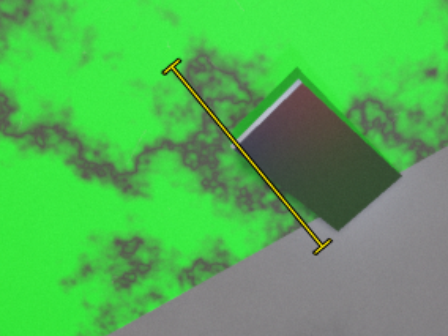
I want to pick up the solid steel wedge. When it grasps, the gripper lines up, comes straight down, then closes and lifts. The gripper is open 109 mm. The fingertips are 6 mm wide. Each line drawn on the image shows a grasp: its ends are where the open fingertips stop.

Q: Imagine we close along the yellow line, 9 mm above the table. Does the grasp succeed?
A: No
